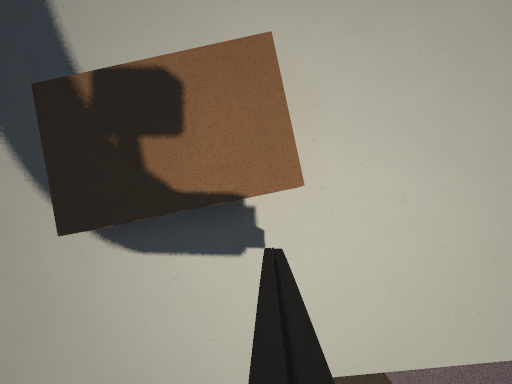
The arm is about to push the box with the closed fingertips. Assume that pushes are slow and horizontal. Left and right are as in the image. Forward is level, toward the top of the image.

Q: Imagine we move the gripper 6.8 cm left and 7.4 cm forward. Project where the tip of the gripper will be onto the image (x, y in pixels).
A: [184, 158]

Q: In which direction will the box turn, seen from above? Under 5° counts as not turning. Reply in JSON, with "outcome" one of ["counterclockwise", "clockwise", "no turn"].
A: {"outcome": "no turn"}
